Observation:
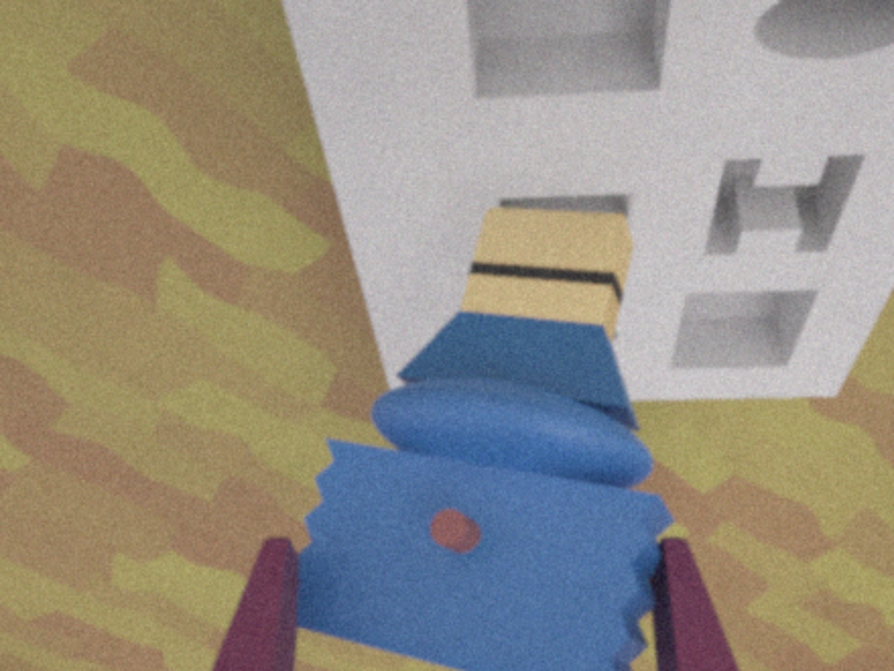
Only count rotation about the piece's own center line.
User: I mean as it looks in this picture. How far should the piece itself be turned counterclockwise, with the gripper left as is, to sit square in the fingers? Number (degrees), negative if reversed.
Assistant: -20
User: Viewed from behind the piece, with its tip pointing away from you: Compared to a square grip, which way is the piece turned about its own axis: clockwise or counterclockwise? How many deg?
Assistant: 20 degrees counterclockwise
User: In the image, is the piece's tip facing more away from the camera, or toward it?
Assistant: away
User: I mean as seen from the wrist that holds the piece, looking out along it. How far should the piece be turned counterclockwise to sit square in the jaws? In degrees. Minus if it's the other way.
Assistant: -20
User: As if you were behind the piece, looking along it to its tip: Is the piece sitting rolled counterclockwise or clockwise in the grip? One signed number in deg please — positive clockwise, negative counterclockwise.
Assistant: -20
